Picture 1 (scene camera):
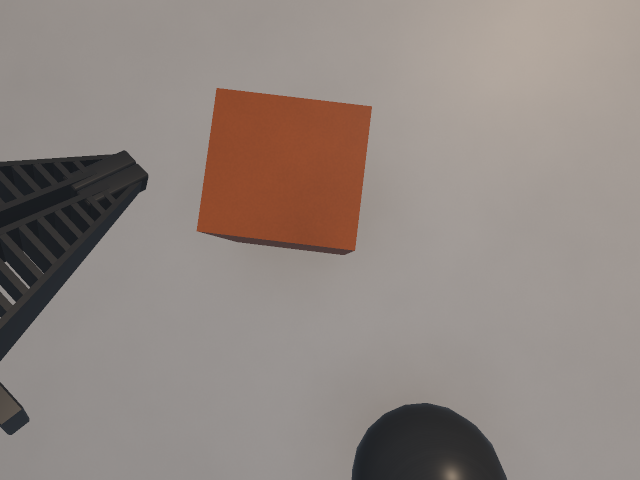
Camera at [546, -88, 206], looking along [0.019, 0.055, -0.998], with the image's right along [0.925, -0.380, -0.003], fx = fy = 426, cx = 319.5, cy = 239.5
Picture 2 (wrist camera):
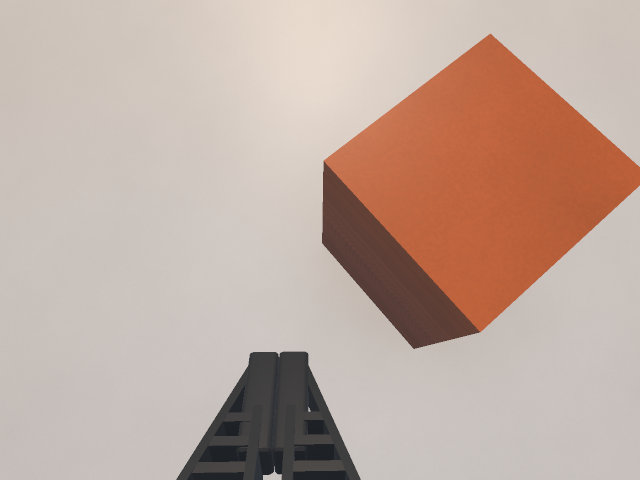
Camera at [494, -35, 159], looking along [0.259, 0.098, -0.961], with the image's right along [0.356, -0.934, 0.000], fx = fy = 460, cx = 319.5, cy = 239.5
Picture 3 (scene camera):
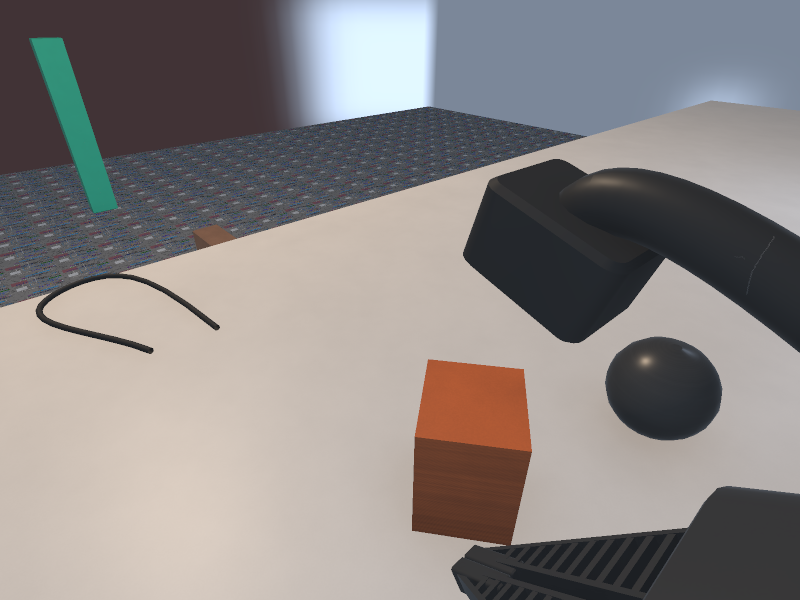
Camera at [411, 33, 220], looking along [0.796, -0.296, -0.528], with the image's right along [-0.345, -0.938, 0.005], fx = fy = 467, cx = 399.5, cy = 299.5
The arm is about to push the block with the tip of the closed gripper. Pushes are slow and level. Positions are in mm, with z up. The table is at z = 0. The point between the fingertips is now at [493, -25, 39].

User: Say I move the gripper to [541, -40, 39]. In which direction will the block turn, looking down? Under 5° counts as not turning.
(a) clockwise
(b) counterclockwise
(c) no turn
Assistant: a

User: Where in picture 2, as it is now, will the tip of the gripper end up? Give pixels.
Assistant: [396, 216]

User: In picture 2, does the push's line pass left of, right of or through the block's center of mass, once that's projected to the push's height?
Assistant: Left of it

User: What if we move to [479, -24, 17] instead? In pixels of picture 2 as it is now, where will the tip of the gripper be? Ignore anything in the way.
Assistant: [265, 408]

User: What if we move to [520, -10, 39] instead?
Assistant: [264, 247]
